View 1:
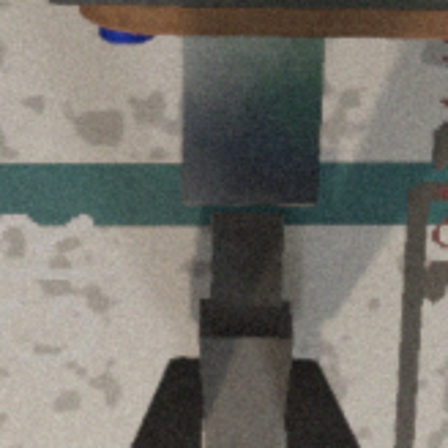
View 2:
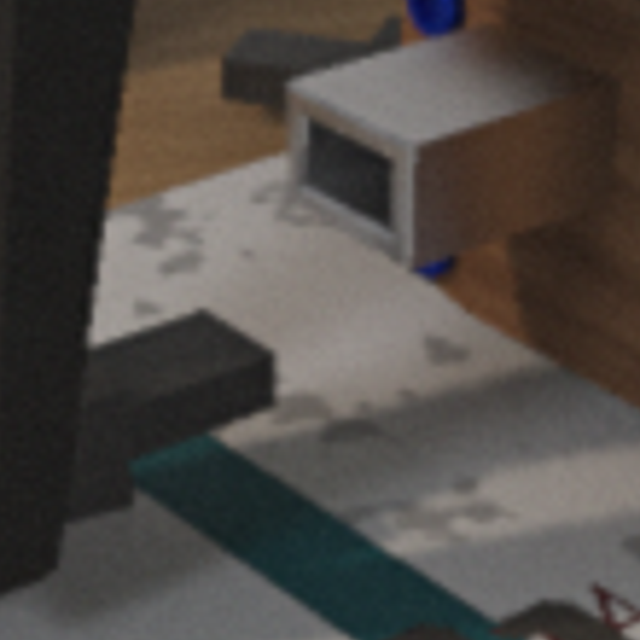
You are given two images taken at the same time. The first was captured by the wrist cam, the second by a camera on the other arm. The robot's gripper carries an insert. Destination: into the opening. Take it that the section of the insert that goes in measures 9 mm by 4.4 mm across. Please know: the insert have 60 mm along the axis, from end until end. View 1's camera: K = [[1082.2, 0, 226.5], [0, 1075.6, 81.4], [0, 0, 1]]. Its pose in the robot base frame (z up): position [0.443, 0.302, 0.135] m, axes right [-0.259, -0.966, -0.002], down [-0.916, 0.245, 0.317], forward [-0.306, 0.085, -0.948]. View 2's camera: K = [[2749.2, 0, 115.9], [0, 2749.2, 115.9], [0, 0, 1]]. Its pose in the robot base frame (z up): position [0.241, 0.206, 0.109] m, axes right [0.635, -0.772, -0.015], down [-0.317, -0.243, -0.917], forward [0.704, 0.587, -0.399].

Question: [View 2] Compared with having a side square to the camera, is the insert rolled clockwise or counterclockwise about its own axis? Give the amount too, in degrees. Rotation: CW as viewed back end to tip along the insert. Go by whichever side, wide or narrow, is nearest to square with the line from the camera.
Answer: Clockwise, 34.3°

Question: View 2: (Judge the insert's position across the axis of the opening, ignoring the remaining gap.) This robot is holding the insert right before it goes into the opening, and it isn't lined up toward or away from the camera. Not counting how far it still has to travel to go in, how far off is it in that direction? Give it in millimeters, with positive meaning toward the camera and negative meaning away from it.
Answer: -6 mm

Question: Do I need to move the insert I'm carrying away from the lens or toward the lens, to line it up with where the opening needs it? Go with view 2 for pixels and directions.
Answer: I need to move it toward the lens.

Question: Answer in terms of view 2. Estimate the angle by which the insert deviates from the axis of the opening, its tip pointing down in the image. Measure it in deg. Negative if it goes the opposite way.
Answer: 0.0

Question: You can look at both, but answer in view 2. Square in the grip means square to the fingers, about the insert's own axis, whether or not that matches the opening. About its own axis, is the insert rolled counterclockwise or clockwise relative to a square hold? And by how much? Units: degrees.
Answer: 0.0°

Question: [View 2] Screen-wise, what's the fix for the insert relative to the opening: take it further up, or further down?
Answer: Take it further up on the screen.

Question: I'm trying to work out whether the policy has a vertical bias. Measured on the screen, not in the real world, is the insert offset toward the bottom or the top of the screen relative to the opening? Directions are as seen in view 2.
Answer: Bottom
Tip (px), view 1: x=247, y=219
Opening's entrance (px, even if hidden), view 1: x=249, y=187
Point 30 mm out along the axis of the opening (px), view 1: x=244, y=413
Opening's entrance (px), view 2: x=344, y=175
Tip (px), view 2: x=241, y=356
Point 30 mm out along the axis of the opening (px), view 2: x=6, y=284
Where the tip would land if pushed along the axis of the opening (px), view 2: x=343, y=320
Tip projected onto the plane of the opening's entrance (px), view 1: x=249, y=147

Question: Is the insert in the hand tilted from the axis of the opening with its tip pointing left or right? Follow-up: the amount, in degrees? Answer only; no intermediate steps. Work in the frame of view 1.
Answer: 0.0°

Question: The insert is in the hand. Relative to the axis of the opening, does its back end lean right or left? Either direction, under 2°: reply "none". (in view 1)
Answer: none
